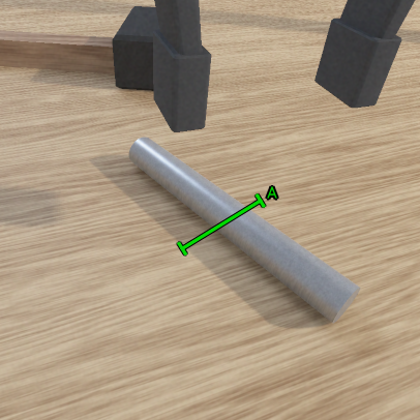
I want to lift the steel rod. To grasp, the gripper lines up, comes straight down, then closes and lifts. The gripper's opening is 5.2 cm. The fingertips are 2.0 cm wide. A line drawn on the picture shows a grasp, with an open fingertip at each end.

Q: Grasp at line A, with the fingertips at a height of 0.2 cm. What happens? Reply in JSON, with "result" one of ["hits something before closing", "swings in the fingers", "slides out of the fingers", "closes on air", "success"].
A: {"result": "success"}
